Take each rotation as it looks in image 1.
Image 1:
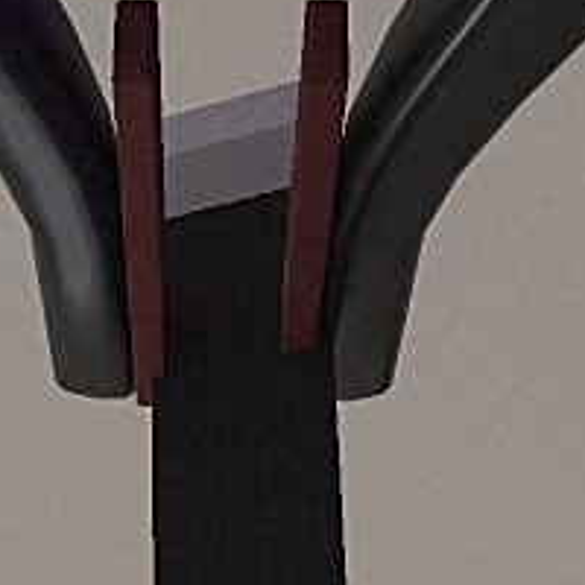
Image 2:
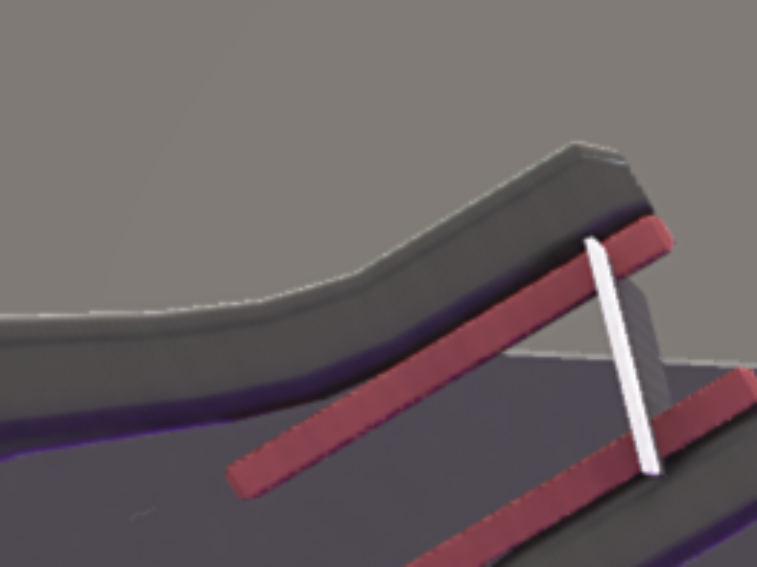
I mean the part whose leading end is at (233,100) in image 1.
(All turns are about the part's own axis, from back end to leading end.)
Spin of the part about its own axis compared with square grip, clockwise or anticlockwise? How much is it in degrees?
Anticlockwise, 17°
